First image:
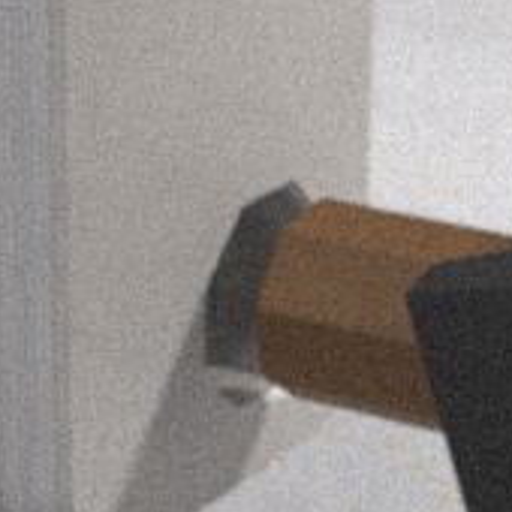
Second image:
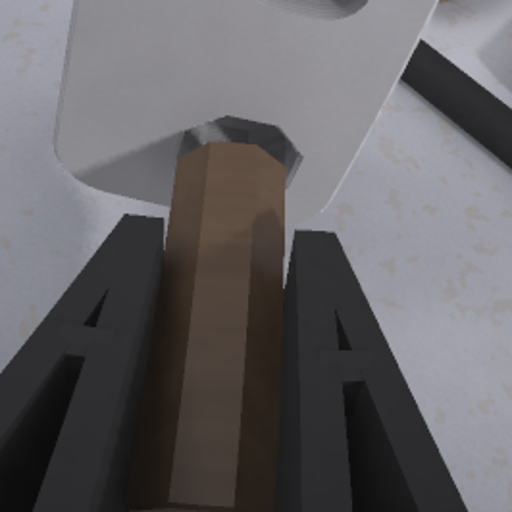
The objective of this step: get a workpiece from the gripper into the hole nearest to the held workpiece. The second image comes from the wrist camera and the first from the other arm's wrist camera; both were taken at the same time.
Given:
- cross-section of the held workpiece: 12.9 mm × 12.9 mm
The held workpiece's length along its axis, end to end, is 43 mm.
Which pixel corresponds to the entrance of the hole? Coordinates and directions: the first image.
(268, 299)

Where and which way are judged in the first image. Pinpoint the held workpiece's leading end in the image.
(303, 296)

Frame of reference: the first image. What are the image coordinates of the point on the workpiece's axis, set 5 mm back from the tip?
(367, 310)

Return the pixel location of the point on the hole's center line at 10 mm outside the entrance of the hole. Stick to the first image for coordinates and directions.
(395, 327)

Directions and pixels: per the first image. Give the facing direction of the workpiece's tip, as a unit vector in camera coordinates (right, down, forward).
[-0.90, -0.16, 0.41]

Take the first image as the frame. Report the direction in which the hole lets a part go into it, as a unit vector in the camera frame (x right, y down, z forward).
[-0.89, -0.15, 0.43]

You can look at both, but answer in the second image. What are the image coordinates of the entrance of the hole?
(236, 161)

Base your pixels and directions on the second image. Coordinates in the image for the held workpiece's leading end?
(230, 174)

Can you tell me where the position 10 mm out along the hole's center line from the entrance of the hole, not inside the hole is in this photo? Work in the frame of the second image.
(230, 224)

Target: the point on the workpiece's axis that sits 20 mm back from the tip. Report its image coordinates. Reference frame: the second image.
(218, 316)

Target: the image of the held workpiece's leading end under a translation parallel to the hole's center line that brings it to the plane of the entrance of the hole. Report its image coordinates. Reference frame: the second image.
(232, 154)

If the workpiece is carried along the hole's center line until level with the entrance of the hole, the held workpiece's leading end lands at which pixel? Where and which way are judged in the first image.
(262, 287)

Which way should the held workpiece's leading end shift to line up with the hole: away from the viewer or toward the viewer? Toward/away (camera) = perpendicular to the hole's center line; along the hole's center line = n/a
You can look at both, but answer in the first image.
Away

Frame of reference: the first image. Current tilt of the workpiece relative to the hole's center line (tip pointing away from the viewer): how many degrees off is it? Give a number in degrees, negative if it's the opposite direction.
-1

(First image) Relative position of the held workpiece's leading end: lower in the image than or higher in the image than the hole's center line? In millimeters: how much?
Higher, 0.7 mm

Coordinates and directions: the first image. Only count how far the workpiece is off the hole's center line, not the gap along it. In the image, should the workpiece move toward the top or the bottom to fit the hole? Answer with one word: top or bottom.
bottom

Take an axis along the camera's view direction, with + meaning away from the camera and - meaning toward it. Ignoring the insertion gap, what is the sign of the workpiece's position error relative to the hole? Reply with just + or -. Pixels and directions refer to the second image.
-

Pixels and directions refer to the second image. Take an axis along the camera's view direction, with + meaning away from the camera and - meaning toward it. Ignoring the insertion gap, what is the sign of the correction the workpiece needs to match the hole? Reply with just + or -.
+
